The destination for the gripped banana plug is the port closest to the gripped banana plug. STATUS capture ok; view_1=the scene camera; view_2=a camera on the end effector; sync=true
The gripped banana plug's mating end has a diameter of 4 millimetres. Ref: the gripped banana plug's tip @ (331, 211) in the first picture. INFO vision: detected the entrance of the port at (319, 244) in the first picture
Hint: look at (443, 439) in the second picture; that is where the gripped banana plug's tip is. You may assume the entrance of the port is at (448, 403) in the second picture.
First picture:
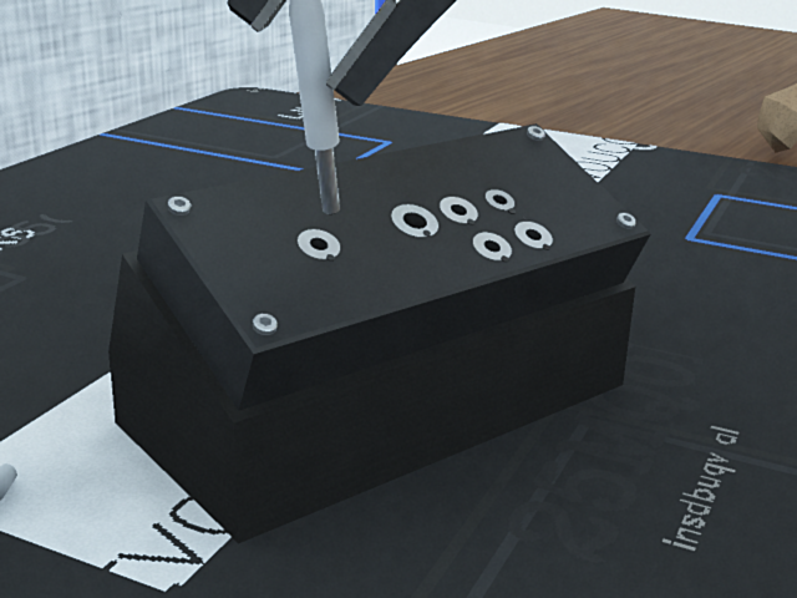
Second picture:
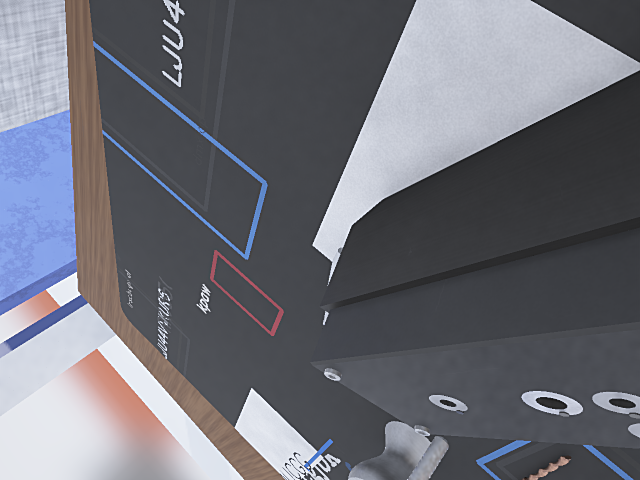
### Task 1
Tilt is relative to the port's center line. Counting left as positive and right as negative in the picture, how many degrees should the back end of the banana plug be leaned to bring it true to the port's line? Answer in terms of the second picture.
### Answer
-20°

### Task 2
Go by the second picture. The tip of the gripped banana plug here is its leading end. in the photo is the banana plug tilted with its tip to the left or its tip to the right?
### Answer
right

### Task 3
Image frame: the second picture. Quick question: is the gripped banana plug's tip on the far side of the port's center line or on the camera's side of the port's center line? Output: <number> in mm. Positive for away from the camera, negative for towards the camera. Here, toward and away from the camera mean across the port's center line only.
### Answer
-0.8

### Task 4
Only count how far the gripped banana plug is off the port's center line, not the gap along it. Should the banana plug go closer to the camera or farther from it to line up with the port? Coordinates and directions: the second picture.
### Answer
Farther

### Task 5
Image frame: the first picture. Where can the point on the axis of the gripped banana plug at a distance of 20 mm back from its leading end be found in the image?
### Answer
(321, 133)

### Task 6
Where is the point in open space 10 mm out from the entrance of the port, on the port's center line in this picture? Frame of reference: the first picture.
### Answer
(328, 211)

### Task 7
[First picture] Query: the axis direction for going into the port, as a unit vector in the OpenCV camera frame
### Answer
[-0.27, 0.70, 0.66]

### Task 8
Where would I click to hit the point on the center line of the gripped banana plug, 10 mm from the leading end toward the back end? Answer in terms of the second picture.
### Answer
(421, 473)

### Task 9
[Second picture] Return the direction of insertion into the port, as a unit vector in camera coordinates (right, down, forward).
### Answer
[0.34, -0.78, 0.53]

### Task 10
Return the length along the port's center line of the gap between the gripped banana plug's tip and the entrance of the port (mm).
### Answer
9.7

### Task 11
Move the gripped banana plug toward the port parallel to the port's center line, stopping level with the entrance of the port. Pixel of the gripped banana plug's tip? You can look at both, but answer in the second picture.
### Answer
(450, 402)

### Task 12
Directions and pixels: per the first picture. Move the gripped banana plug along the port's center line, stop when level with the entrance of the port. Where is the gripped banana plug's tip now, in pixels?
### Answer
(322, 242)

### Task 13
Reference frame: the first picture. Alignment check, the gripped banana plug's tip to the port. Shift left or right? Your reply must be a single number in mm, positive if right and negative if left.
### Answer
-0.6
